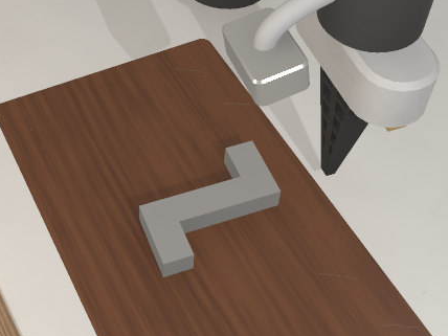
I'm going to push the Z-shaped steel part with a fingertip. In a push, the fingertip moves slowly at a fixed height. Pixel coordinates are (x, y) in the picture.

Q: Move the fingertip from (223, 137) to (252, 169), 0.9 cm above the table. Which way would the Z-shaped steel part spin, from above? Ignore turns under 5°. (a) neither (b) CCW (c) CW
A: c
